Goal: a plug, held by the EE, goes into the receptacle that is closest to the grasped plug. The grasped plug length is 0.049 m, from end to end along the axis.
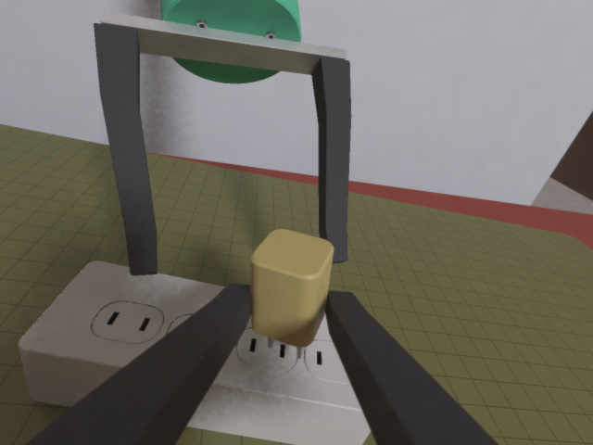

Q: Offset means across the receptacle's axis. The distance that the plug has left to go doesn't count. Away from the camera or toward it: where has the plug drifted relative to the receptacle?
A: Toward it
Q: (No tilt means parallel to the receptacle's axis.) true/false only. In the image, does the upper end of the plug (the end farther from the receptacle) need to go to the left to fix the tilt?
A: false
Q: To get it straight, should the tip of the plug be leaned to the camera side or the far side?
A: Lean it 2.1° to the camera side.
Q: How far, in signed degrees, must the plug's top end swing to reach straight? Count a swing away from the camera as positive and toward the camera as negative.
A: +2.1°
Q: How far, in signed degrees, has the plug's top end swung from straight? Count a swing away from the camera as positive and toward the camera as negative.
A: -2.1°
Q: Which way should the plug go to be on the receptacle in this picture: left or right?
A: left
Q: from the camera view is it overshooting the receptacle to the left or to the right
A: to the right
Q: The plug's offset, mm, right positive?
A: 7 mm
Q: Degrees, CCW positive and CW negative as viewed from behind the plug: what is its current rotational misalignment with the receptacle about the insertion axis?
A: -19.1°
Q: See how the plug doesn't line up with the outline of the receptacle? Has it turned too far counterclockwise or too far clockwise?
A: clockwise
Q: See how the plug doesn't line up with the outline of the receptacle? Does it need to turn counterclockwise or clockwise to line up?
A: counterclockwise
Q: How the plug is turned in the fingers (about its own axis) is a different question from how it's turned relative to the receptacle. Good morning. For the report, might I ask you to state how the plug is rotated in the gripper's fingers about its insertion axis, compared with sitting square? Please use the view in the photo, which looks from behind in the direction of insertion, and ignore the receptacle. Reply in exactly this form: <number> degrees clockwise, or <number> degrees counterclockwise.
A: 19.1 degrees clockwise
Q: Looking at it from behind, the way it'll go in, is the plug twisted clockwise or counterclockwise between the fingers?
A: clockwise
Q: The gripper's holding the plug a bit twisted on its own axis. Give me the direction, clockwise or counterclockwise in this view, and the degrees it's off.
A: Clockwise, 19.1°
